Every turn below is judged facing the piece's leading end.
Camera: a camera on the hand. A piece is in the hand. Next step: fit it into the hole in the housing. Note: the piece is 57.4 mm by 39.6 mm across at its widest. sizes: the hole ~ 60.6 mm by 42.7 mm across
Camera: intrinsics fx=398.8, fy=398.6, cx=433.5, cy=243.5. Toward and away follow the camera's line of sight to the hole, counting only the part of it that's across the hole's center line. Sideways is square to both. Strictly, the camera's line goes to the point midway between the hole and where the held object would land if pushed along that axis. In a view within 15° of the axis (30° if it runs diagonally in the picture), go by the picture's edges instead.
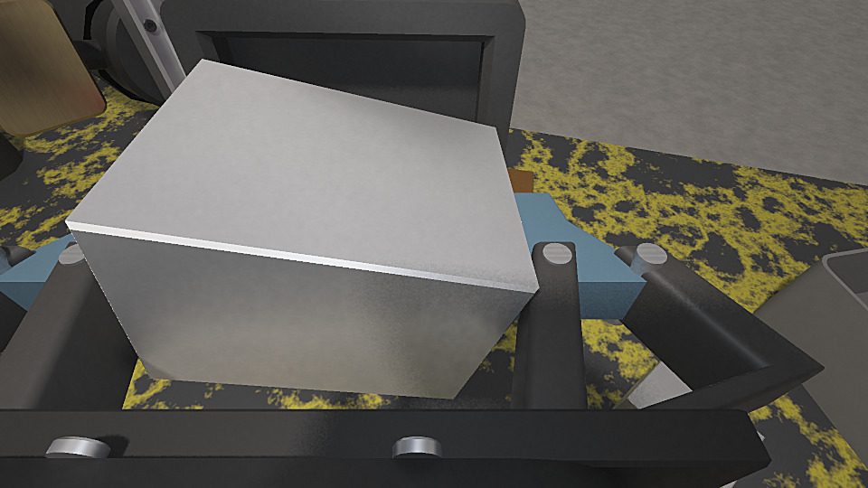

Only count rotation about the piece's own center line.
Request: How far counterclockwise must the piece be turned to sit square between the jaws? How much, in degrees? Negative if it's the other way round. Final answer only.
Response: -15
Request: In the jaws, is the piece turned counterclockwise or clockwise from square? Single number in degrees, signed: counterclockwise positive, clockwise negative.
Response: 15
